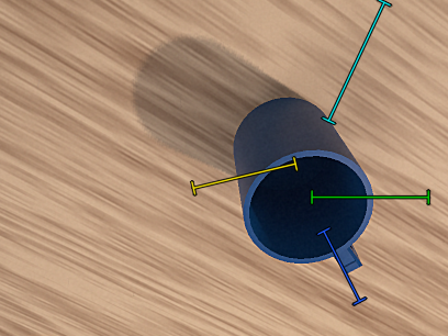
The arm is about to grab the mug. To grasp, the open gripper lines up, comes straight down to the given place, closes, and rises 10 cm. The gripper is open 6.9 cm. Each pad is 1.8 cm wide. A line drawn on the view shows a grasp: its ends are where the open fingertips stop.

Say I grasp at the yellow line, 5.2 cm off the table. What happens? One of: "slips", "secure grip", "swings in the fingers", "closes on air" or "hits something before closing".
secure grip
